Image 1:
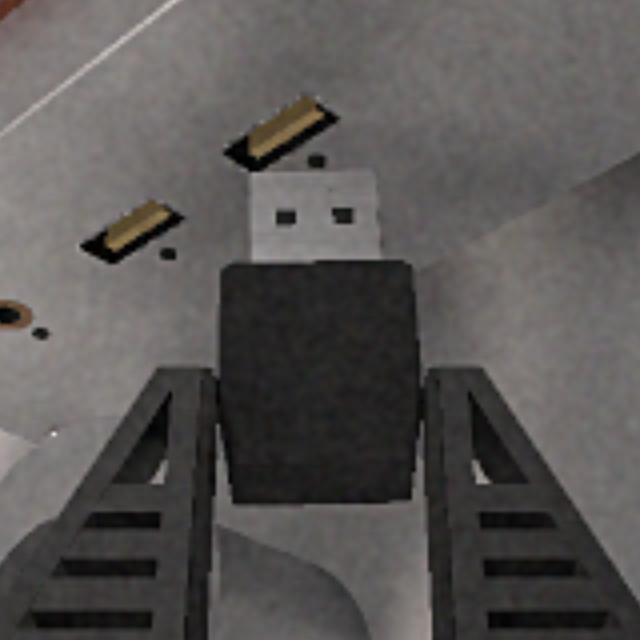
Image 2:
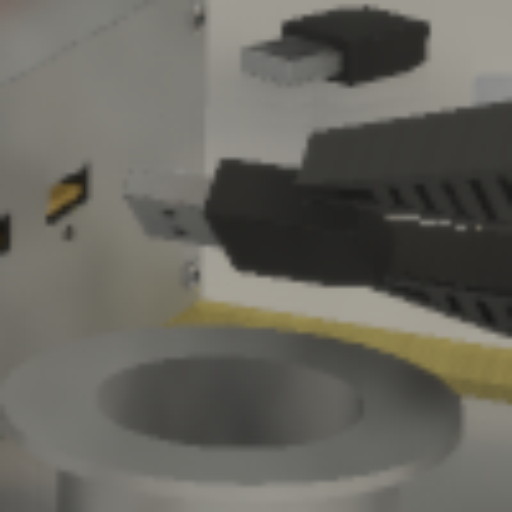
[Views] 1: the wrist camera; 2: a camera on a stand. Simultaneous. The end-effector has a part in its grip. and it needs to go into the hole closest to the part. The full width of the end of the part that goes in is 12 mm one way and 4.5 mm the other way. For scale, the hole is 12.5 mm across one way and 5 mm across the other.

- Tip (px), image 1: (313, 184)
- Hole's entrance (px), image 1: (279, 135)
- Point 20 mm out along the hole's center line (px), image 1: (277, 300)
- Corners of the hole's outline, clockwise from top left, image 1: (219, 152), (306, 94), (341, 118), (254, 174)
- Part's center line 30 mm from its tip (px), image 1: (321, 466)
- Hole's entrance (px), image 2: (68, 194)
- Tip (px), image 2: (138, 201)
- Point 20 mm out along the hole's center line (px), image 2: (213, 217)
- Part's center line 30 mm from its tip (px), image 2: (364, 235)
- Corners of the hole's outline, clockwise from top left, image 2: (47, 189), (89, 163), (88, 199), (46, 226)
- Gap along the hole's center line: 8.0 mm
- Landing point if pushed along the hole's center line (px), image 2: (81, 192)
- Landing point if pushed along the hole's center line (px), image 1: (313, 121)
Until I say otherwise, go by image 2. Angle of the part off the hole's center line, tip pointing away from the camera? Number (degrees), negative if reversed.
-1
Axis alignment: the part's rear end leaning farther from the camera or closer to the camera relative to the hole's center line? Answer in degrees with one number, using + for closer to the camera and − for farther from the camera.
-1
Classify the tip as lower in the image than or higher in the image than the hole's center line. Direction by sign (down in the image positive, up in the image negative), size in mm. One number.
-0.6
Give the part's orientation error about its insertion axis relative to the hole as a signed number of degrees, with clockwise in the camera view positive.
44°
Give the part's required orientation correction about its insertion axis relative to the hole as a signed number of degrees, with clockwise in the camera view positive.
-44°
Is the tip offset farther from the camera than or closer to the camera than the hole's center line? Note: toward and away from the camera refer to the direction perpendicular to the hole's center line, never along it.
Farther
